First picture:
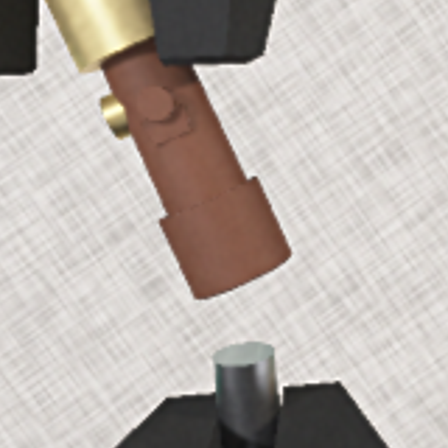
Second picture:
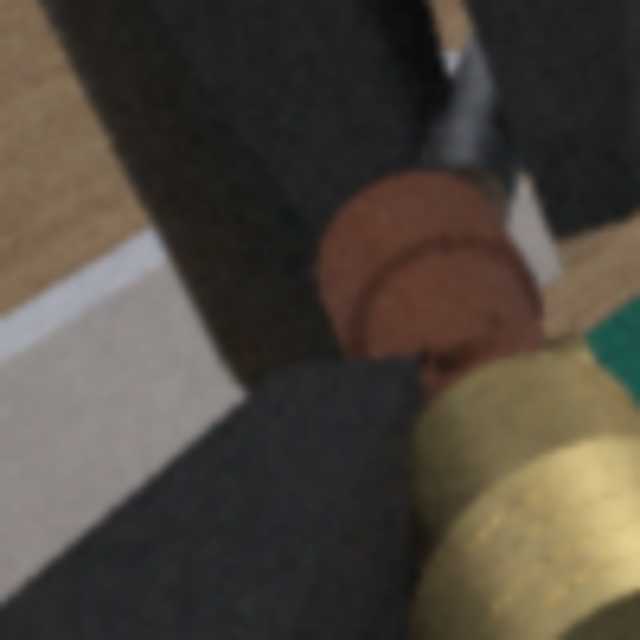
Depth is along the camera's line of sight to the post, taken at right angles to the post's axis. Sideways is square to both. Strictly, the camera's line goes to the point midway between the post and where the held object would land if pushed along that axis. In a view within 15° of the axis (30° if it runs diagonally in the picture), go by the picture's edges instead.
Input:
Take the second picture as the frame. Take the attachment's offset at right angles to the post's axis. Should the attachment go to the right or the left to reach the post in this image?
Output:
The right
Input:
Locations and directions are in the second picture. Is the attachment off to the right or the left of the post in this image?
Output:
The left
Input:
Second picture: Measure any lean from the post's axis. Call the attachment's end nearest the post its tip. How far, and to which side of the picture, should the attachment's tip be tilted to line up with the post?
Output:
20° to the right
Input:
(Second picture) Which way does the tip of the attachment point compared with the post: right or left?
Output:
Left
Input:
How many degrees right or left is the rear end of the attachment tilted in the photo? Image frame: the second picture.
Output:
20° right.
